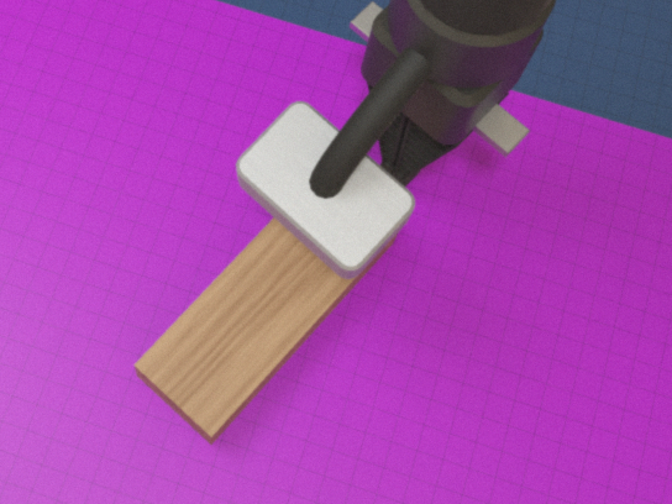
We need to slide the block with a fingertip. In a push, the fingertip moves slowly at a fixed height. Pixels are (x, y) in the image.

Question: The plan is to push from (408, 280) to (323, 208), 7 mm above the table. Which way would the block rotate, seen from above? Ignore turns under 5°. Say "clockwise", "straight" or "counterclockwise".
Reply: counterclockwise
